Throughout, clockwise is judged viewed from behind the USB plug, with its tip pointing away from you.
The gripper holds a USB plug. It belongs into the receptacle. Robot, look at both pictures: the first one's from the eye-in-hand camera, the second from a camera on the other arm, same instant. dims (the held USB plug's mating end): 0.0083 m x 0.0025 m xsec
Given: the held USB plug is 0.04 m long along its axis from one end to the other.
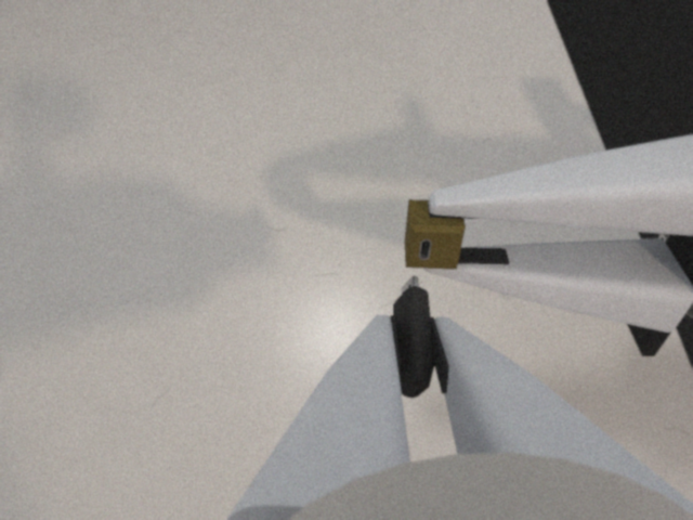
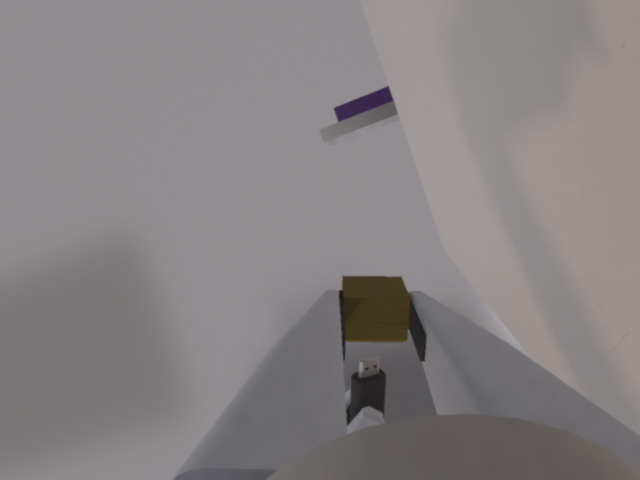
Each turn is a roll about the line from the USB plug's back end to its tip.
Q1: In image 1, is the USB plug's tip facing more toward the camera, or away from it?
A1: away
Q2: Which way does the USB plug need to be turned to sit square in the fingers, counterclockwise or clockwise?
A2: counterclockwise
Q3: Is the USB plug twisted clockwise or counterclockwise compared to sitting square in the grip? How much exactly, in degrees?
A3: 28° clockwise
